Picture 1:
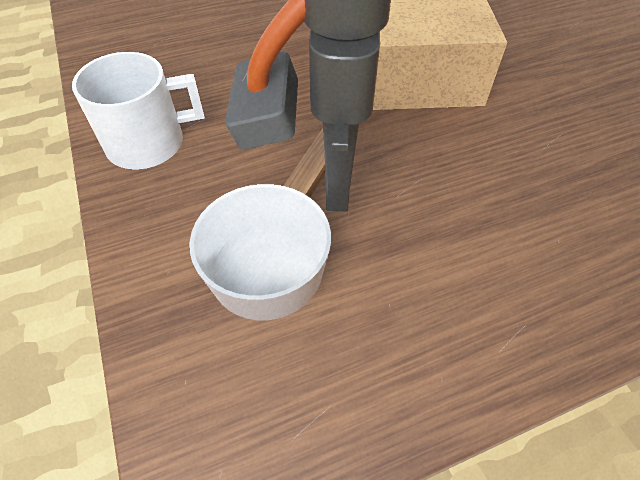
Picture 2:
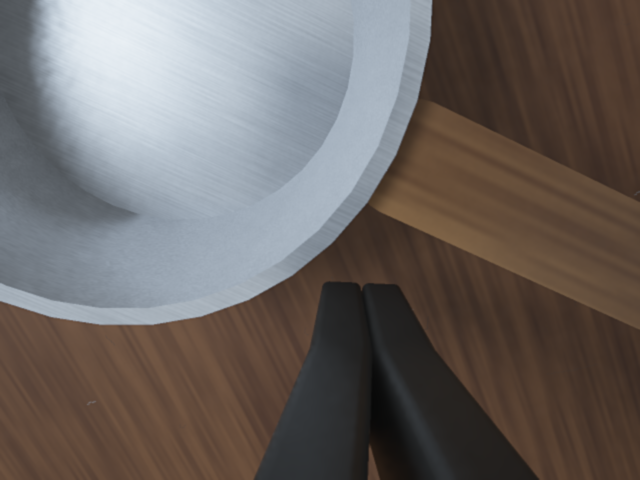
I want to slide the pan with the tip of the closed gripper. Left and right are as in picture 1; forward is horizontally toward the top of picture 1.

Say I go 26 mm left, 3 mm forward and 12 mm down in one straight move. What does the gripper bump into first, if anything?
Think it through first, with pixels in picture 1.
Path of the gripper's tip: (337, 203) to (307, 209)
Height above the table: 36 mm to 24 mm
After 13 mm, a finger hits the pan at (312, 200).
Answer: The pan
